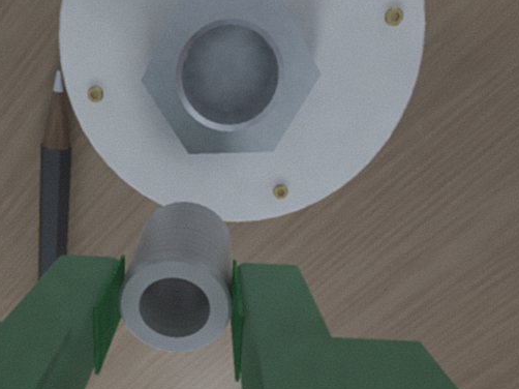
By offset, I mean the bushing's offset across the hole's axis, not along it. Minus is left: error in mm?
-7 mm
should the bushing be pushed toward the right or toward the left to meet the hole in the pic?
toward the right
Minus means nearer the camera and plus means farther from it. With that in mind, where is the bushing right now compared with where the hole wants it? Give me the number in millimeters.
+40 mm
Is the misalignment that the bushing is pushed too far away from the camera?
Yes
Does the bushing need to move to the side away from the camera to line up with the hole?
No
